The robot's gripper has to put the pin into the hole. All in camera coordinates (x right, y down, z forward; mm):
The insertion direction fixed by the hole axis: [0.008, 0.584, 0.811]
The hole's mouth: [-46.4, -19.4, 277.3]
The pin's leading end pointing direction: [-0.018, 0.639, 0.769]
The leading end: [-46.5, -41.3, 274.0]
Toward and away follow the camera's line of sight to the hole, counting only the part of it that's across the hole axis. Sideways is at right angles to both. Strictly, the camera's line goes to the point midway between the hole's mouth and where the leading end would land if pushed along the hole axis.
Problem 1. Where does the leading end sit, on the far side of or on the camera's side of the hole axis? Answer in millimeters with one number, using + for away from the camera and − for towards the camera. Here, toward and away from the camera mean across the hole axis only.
15.4

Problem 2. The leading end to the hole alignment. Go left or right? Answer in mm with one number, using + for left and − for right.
4.0

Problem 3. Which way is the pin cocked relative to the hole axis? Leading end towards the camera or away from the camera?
Towards

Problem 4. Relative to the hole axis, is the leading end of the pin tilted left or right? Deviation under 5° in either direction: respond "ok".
ok
